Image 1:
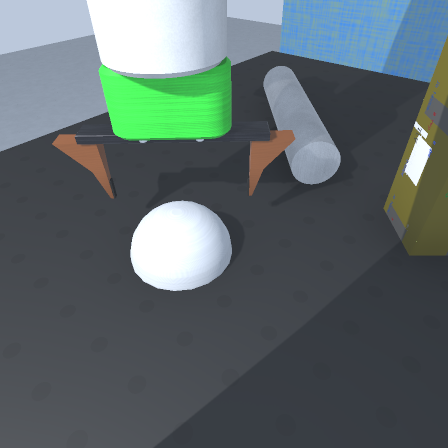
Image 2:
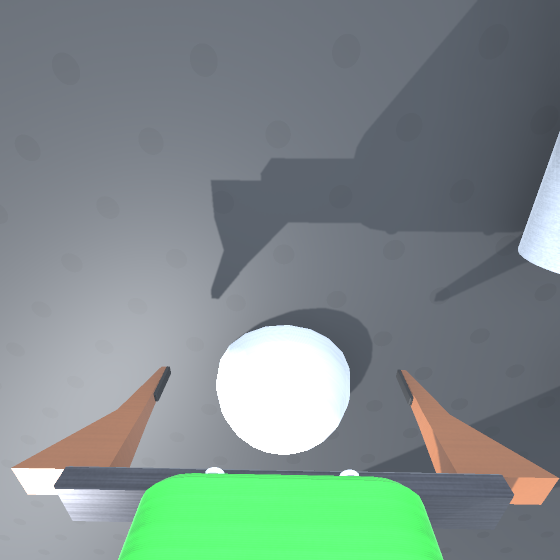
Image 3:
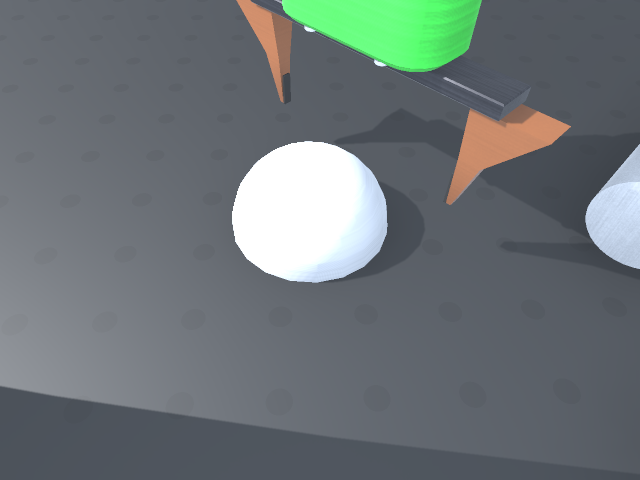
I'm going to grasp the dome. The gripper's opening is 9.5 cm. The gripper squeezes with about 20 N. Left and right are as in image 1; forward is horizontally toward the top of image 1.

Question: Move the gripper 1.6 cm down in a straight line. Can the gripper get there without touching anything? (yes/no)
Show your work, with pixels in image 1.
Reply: Path of the gripper's tip: (181, 195) to (183, 212)
Height above the table: 2.6 cm to 1.1 cm
Nothing is in the way.
Answer: yes
